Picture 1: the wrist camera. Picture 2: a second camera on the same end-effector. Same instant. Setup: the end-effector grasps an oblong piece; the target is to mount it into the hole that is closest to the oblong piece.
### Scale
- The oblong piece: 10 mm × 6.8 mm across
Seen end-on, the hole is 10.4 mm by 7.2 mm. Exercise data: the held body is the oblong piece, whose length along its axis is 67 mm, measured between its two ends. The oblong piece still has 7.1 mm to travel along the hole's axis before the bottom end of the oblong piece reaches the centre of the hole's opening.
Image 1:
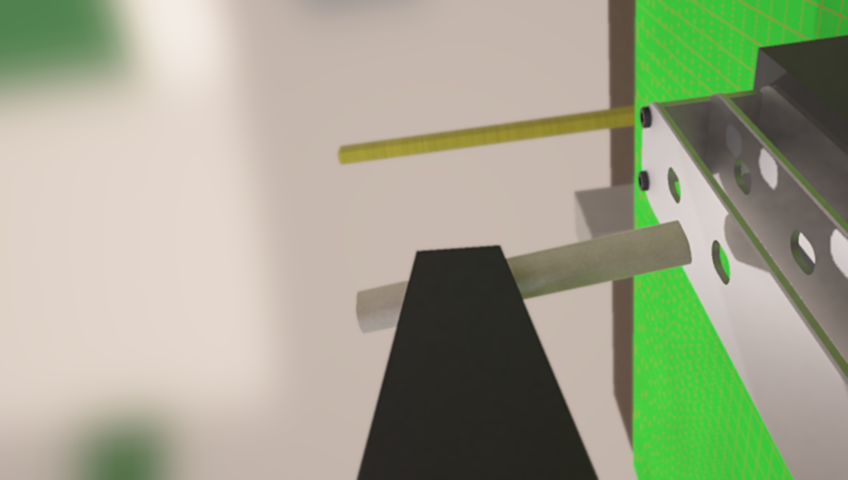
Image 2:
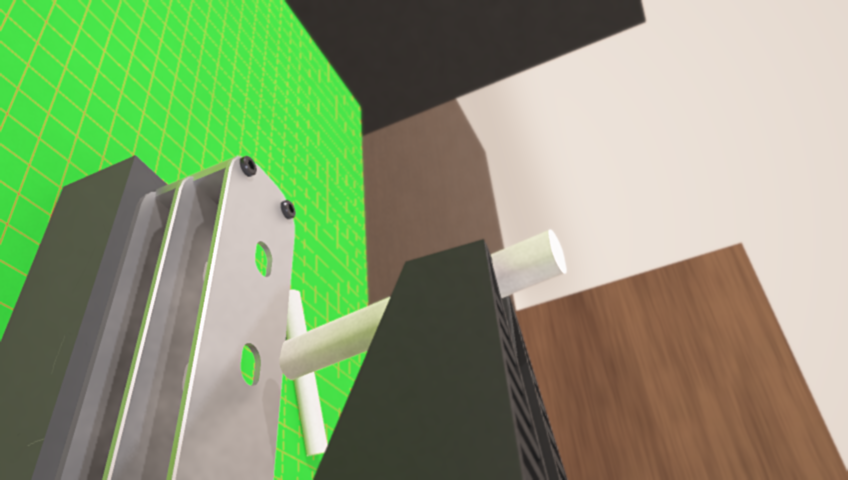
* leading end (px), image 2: (290, 360)
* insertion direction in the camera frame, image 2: [-0.91, 0.31, 0.27]
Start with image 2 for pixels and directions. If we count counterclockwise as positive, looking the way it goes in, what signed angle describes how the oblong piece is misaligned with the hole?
-8°
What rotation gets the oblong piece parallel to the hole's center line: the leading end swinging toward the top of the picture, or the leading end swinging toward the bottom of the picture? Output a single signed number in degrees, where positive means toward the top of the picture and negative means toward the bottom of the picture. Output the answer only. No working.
4
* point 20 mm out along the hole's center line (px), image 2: (327, 340)
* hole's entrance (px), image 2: (250, 364)
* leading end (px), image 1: (683, 241)
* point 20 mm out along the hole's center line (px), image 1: (619, 274)
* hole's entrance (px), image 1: (720, 262)
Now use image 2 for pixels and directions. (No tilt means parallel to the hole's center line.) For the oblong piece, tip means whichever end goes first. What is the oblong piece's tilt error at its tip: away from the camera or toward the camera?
The tip is off by 6° away from the camera.
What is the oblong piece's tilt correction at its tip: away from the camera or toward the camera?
The tip needs 6° toward the camera.
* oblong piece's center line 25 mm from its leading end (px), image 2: (379, 323)
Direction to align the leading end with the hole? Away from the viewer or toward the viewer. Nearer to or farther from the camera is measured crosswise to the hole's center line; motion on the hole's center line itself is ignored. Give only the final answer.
toward
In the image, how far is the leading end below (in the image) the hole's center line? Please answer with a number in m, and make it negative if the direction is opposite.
0.0018
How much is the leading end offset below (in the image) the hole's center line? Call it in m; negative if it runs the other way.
0.0018
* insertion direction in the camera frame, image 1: [0.99, -0.12, -0.07]
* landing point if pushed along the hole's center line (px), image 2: (264, 368)
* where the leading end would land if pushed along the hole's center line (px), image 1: (720, 237)
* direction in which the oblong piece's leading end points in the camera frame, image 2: [-0.85, 0.38, 0.35]
